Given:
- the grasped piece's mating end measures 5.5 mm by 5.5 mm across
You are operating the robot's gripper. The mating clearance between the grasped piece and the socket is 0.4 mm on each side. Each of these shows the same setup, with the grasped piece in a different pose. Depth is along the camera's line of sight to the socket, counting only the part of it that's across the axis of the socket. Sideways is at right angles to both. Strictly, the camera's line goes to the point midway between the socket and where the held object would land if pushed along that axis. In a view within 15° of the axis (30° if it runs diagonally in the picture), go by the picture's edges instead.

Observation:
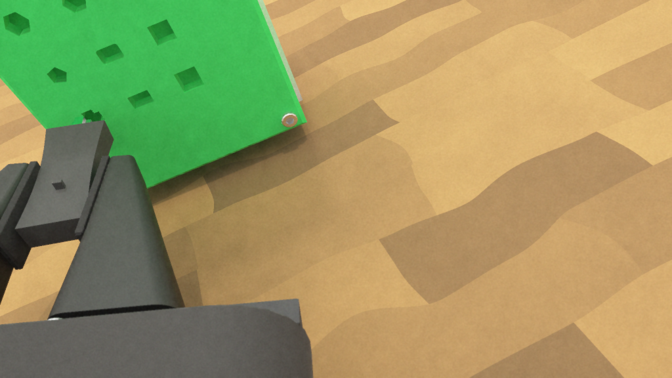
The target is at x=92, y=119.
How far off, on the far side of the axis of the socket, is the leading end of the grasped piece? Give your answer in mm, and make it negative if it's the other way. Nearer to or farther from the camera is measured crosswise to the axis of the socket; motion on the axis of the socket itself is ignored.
-1.0
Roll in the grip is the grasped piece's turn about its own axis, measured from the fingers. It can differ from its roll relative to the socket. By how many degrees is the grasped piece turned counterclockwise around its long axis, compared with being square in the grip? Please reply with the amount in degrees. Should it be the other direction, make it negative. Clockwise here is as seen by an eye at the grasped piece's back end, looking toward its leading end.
1
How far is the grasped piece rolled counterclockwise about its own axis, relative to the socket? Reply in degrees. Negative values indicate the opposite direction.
-13
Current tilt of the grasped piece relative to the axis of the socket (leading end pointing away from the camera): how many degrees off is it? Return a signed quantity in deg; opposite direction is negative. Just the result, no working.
-7
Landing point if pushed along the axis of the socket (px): x=85, y=115
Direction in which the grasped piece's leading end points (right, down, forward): [-0.21, -0.71, 0.67]

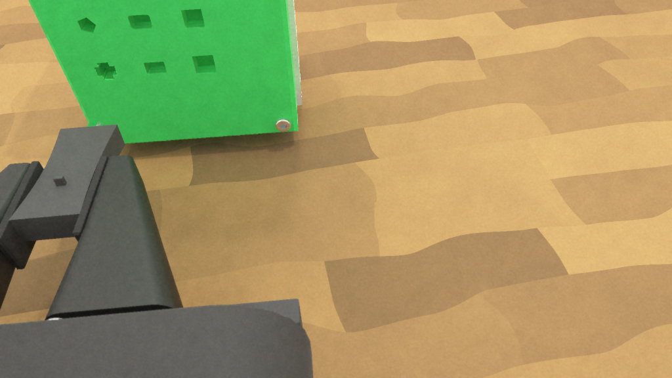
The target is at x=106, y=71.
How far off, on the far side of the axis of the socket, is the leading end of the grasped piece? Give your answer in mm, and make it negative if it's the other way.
2.4
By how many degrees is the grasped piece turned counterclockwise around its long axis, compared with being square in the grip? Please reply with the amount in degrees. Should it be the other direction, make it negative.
0
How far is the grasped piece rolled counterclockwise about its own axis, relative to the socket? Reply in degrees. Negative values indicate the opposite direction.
0
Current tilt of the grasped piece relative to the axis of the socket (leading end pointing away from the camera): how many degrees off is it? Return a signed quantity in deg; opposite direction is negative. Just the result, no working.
4
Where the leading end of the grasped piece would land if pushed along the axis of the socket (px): x=116, y=82
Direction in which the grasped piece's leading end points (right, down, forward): [-0.10, -0.66, 0.74]

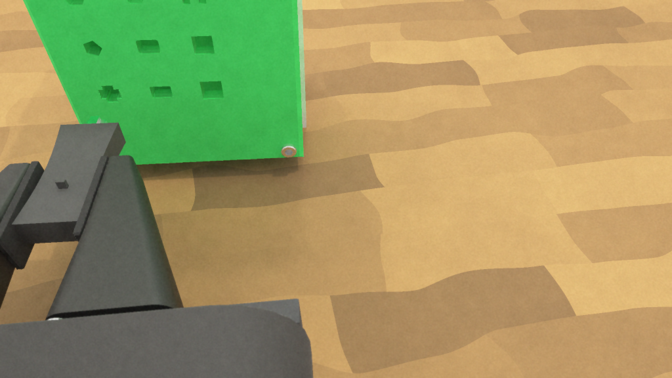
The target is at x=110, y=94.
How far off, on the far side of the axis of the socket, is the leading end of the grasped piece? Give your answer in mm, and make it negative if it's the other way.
0.0
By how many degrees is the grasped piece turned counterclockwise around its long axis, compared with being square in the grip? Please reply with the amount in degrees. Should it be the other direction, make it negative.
-2
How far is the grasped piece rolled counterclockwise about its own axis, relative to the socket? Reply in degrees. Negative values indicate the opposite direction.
0
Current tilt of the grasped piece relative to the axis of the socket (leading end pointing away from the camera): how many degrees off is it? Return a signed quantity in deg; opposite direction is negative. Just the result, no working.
0
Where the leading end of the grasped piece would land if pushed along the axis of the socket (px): x=109, y=94
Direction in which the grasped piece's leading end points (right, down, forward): [-0.09, -0.72, 0.69]

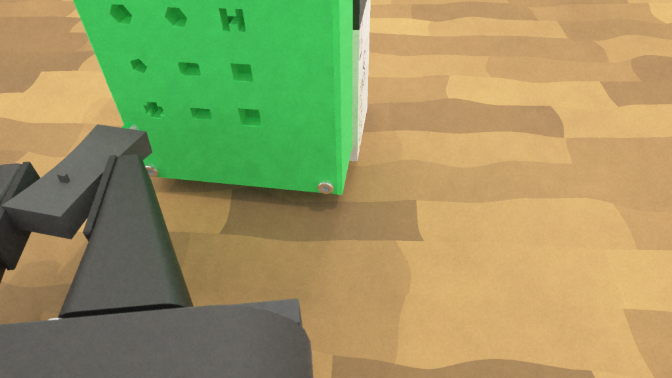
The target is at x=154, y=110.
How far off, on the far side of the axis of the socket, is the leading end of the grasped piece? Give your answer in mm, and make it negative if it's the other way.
-1.8
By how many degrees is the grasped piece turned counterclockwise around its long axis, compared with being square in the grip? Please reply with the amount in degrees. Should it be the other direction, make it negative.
-2
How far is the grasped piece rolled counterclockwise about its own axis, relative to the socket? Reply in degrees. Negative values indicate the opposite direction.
0
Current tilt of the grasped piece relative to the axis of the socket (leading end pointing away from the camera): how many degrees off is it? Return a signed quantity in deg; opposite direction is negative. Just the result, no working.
1
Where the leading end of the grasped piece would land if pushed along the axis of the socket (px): x=152, y=104
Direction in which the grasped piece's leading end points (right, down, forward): [0.24, -0.62, 0.75]

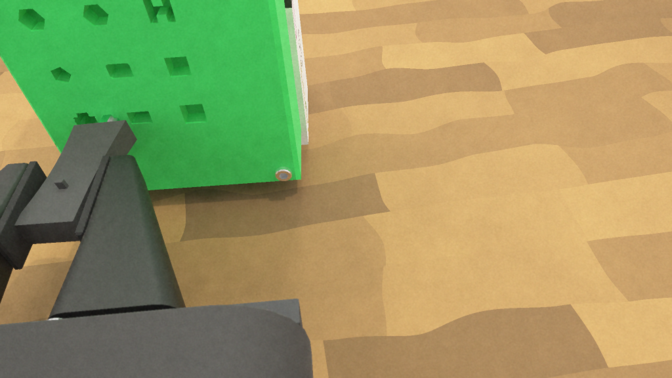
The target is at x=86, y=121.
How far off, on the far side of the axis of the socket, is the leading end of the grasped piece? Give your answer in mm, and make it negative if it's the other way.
-4.6
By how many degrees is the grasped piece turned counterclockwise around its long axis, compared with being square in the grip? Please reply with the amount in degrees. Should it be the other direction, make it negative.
7
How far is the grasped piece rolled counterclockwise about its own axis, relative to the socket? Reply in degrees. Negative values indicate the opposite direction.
6
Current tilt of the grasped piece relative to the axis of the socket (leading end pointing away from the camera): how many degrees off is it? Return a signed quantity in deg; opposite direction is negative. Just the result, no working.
-3
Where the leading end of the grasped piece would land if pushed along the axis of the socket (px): x=112, y=120
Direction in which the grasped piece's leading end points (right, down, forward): [0.03, -0.73, 0.68]

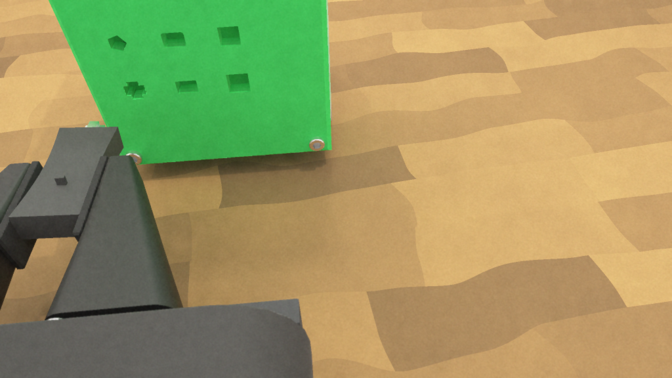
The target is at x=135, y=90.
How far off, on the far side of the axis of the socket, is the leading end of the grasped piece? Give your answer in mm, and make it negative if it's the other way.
9.7
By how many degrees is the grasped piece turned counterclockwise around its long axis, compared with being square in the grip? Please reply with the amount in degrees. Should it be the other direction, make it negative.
-5
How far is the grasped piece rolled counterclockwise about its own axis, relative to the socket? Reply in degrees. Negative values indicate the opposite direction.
-5
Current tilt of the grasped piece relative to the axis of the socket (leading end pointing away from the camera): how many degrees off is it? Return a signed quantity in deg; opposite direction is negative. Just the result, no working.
5
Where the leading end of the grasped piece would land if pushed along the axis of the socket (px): x=106, y=104
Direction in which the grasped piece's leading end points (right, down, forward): [-0.11, -0.65, 0.75]

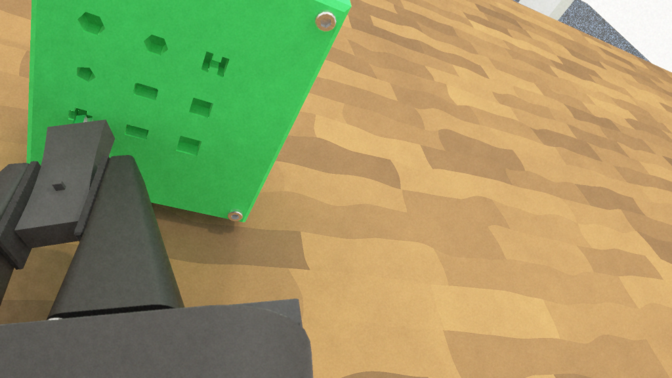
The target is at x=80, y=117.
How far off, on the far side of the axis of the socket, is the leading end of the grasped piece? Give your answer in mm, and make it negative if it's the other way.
-1.2
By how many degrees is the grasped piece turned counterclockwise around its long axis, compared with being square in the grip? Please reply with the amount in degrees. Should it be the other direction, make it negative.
0
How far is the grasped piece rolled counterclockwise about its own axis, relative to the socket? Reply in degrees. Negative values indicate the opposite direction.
26
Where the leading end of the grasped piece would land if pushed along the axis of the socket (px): x=86, y=117
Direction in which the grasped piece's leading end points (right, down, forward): [-0.18, -0.73, 0.65]

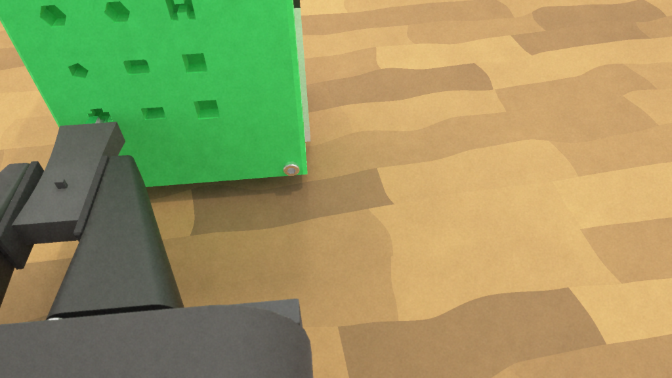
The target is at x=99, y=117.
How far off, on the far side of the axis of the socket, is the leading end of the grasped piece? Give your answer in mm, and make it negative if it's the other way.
0.0
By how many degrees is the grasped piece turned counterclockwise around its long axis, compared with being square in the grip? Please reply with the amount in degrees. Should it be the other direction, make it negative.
0
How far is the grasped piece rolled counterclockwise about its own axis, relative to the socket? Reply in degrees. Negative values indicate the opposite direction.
0
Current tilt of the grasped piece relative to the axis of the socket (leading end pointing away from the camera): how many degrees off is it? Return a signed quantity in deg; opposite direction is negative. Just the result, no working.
0
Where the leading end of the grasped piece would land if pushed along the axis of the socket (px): x=99, y=117
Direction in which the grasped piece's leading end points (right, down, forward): [-0.09, -0.71, 0.69]
